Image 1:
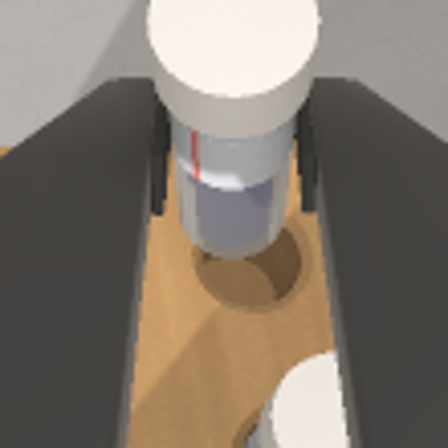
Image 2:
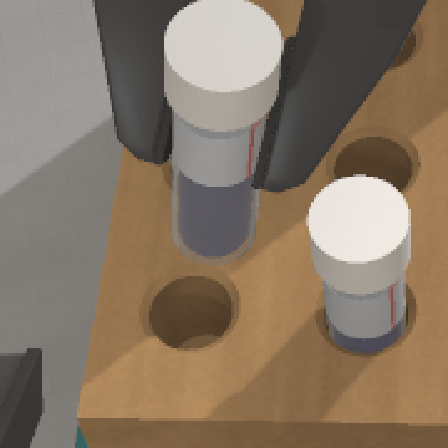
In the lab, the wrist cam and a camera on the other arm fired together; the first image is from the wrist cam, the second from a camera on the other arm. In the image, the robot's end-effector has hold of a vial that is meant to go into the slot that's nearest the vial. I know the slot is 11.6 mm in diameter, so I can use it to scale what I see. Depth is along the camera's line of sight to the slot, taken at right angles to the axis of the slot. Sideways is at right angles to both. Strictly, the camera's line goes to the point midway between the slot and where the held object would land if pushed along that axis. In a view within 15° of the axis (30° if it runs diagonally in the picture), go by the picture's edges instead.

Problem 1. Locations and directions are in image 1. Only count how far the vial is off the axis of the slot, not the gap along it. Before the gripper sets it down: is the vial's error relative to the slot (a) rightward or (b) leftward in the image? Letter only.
b

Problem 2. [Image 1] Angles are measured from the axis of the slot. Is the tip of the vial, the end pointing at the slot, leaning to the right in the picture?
Yes

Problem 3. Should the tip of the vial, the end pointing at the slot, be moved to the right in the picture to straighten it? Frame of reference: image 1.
No

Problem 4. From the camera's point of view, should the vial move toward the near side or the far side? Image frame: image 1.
Toward the far side.

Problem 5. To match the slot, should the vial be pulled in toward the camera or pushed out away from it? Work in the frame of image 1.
Pushed out
